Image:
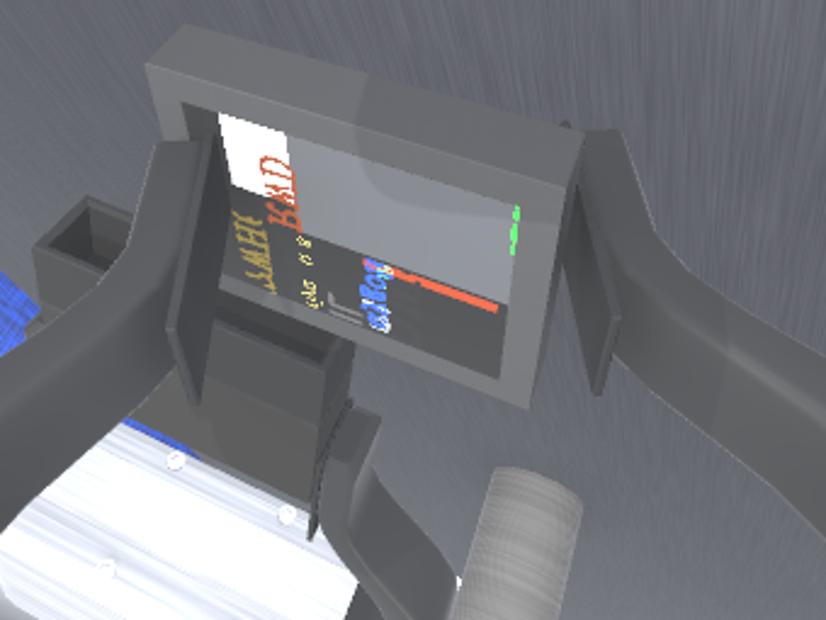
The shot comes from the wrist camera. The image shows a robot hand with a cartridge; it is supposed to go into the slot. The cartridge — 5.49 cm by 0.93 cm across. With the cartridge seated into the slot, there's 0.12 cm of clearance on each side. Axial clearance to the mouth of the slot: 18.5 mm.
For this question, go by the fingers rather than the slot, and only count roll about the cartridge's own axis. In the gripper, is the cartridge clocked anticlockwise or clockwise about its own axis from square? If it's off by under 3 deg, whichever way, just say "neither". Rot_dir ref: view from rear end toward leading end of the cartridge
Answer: clockwise
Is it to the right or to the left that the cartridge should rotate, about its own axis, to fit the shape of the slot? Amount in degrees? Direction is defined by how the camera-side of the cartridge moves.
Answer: right, 2 deg
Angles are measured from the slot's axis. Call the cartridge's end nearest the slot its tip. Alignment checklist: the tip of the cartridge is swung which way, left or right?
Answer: right
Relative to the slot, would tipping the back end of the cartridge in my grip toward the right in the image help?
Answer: Yes
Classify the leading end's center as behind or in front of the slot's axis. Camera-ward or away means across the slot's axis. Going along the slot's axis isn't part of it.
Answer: in front
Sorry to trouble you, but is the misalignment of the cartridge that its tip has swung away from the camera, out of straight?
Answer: Yes
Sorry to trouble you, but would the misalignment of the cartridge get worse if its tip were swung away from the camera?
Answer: Yes
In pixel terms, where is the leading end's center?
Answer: x=366, y=317
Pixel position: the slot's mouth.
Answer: x=195, y=275
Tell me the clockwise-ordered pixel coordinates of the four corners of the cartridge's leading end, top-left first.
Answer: x=232, y=239, x=545, y=355, x=528, y=411, x=202, y=282
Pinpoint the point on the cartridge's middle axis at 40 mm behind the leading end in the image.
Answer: x=354, y=136
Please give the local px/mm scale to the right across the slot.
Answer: 5.4
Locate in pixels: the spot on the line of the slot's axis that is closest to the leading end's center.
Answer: x=194, y=204
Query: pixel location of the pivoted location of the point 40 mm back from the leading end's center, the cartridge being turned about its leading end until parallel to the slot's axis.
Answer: x=398, y=118
